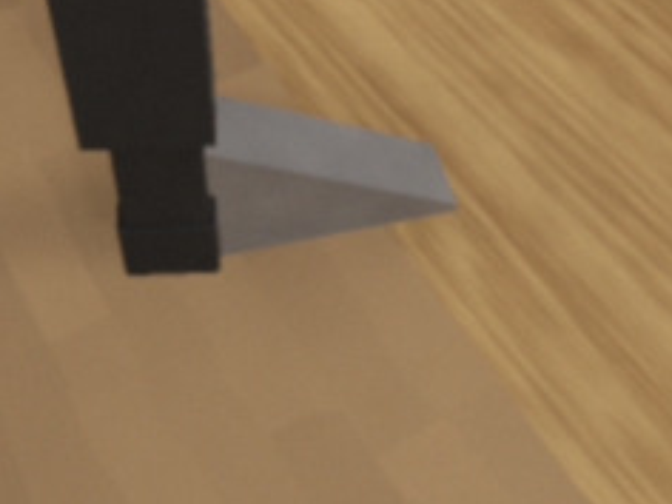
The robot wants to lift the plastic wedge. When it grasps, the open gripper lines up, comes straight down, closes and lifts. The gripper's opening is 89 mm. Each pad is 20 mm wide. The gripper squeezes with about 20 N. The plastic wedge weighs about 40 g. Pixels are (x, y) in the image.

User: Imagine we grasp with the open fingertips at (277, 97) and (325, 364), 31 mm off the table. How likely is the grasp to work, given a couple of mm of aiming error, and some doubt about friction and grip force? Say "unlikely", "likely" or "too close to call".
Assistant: too close to call
